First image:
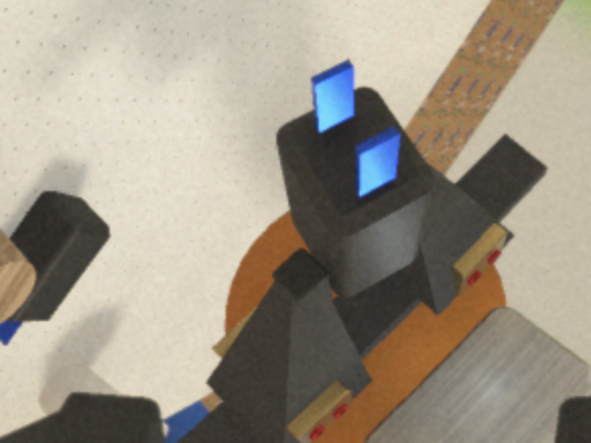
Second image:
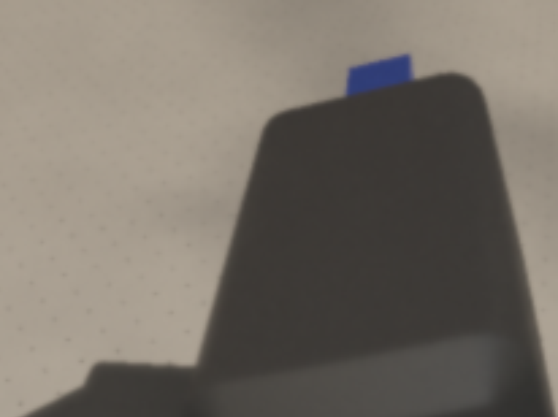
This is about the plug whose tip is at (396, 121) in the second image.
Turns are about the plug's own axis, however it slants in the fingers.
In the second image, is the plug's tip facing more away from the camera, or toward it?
Away
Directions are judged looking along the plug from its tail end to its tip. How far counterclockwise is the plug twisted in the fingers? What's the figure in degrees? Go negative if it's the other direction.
14
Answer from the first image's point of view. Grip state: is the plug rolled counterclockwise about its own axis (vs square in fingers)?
No
